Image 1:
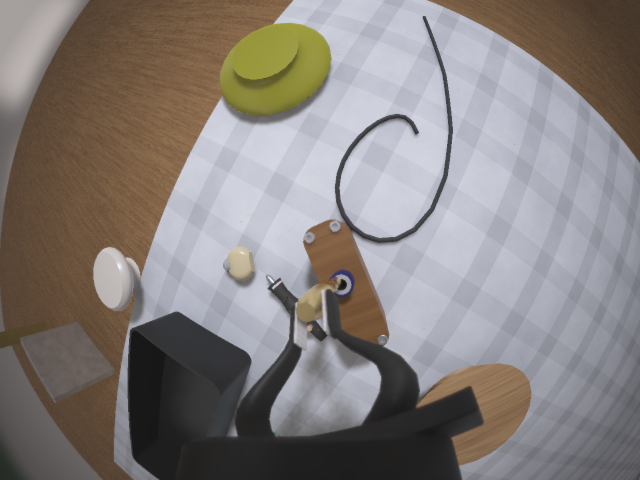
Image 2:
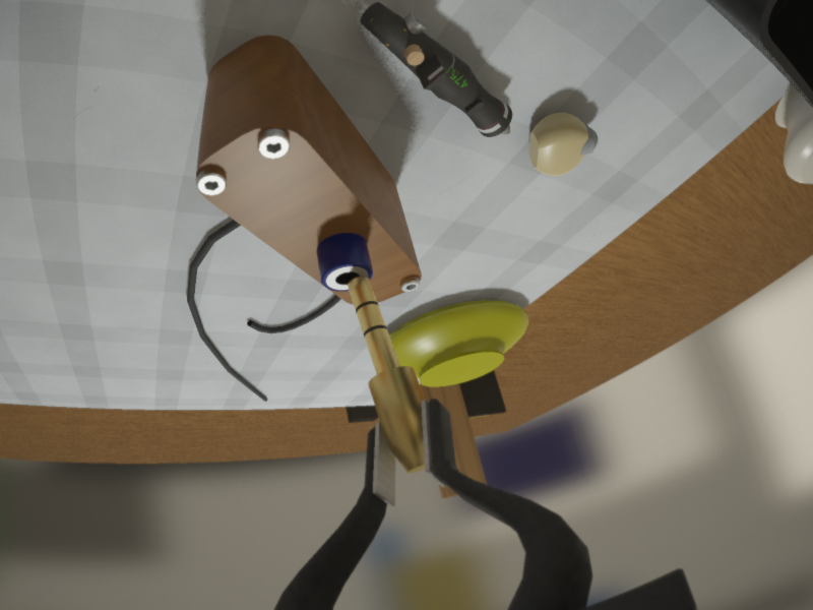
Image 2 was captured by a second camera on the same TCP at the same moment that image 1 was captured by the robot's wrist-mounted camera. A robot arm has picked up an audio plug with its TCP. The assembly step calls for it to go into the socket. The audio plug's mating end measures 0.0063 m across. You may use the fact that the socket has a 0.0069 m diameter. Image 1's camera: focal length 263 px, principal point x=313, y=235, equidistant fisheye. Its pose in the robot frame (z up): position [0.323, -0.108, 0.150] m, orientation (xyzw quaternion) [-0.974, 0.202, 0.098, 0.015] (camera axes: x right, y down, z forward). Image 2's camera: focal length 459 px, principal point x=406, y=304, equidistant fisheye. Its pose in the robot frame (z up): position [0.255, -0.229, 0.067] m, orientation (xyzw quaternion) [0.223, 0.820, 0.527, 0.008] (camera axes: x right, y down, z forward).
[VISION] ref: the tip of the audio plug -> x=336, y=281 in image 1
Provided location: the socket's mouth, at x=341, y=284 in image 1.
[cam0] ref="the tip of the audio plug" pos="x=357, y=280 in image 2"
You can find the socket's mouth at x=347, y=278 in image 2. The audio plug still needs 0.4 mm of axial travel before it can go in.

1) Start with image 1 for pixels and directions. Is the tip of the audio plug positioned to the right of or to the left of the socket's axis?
left

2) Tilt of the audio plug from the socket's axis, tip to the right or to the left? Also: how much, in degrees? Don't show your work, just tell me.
6° right

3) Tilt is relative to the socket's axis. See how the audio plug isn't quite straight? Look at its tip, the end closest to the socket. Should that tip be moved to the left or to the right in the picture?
Left

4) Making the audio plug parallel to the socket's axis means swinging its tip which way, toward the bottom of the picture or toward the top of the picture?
down

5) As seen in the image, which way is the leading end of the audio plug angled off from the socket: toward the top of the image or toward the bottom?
top
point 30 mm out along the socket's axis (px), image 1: x=334, y=297
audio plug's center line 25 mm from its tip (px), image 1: x=325, y=293
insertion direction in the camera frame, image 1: [0.20, -0.01, 0.98]
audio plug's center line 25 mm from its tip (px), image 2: x=384, y=360
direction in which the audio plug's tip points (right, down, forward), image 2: [-0.32, -0.82, 0.46]
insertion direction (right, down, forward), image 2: [-0.22, -0.87, 0.44]
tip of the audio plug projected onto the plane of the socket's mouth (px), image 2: x=357, y=279
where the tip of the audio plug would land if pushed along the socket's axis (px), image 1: x=336, y=281
